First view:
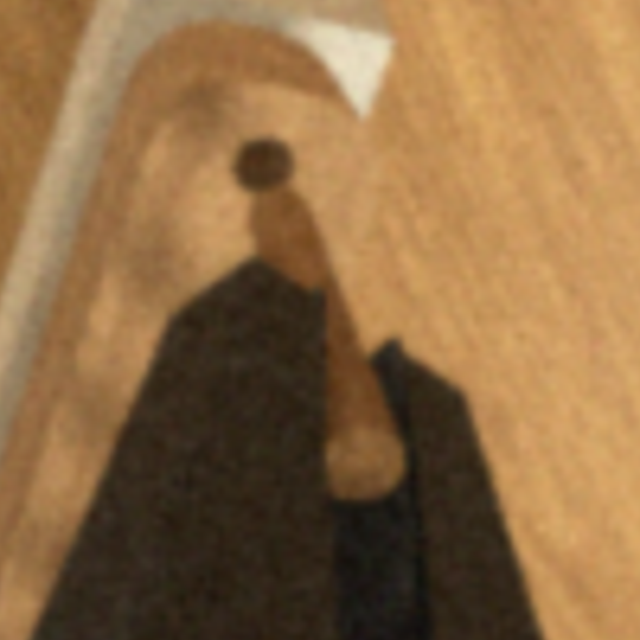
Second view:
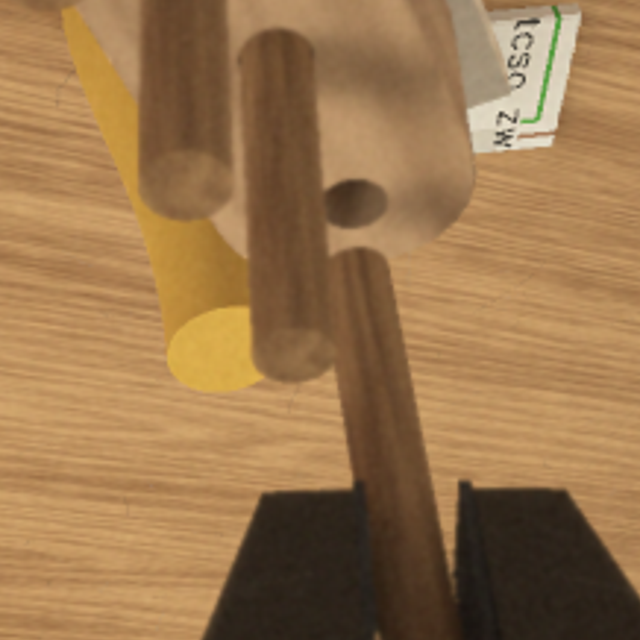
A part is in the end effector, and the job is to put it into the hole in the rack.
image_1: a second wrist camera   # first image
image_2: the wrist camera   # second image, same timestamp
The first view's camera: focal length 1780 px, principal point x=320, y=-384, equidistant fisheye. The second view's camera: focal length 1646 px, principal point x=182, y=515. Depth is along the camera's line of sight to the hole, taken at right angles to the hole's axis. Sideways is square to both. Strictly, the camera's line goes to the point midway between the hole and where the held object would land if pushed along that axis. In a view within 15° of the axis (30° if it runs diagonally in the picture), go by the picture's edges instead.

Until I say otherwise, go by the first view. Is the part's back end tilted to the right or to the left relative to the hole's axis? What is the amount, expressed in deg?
left, 3°
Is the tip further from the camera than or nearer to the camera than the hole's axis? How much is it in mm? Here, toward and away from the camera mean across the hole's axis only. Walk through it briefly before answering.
The first view: tip at x=279, y=216, hole at x=264, y=167
The second view: tip at x=354, y=271, hole at x=353, y=204
Let g be the gap along the axis, d the offset away from the first view's camera, and s the offset to the right in the first view
s ≈ -0.6 mm
In the first view it looks 4.6 mm out along the axis: 0.43 g + 0.9 d = 4.6
In the second view it looks 5.5 mm out along the axis: 0.71 g - 0.39 d + 0.59 s = 5.5
Solving: g = 8.8 mm, d = 0.9 mm
So: further, 0.9 mm
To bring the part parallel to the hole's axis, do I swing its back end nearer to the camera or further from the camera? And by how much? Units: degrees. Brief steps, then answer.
Tip at x=279, y=216
30 mm back along its center line: x=331, y=375
If it were straight, that would be at x=355, y=383
The difference has a component of 16.4 px nearer to the camera
At about 11.18 px/mm, that's 16.4 / 11.18 = 1.5 mm
Its back end leans asin(1.5 / 30) = 3° that way, so its tip points further from the camera
So: further, 3°
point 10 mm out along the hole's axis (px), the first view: x=284, y=211
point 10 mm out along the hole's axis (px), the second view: x=361, y=290
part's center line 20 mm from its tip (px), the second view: x=388, y=460
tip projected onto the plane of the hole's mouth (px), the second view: x=347, y=196
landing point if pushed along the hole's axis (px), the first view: x=261, y=177
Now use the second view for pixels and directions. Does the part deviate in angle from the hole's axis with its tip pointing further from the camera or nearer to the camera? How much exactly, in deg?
further, 1°
